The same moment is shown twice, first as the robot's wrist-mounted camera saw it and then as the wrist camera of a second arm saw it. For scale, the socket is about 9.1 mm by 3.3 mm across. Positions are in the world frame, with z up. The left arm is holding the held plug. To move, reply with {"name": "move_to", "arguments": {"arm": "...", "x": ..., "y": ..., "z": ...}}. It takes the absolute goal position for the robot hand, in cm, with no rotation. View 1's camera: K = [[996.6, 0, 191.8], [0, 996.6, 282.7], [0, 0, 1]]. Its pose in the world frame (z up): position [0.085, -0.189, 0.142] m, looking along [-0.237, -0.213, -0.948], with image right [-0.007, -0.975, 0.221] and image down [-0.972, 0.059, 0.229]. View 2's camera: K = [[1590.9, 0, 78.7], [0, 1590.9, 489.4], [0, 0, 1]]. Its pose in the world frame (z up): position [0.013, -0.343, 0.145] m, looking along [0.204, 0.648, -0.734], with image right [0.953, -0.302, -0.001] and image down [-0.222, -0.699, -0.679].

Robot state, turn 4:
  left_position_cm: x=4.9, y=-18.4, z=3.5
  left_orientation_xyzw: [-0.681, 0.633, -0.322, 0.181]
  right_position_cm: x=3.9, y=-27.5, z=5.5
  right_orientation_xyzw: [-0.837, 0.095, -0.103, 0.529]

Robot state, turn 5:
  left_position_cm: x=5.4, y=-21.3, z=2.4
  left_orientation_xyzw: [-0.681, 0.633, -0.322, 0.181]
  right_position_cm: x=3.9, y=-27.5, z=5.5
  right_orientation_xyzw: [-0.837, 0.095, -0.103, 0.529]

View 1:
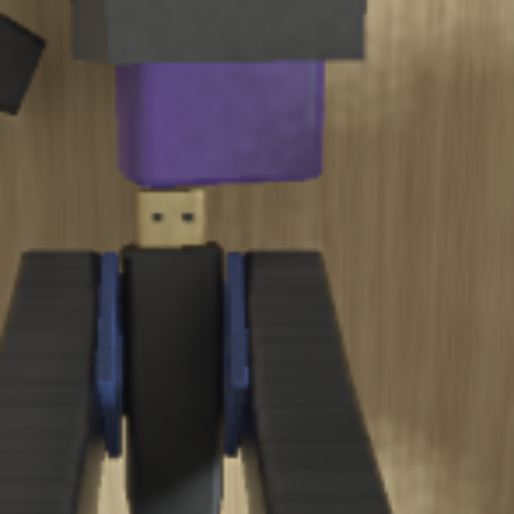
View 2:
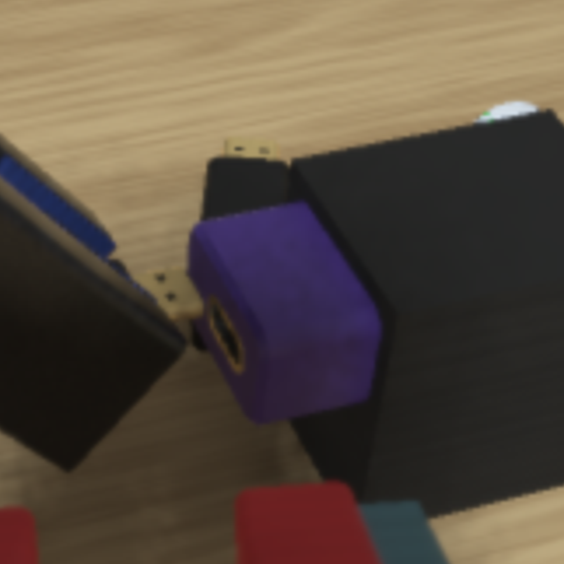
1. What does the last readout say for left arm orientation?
[-0.681, 0.633, -0.322, 0.181]

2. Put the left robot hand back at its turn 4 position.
{"name": "move_to", "arguments": {"arm": "left", "x": 4.9, "y": -18.4, "z": 3.5}}

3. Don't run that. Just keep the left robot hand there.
{"name": "move_to", "arguments": {"arm": "left", "x": 5.4, "y": -21.3, "z": 2.4}}
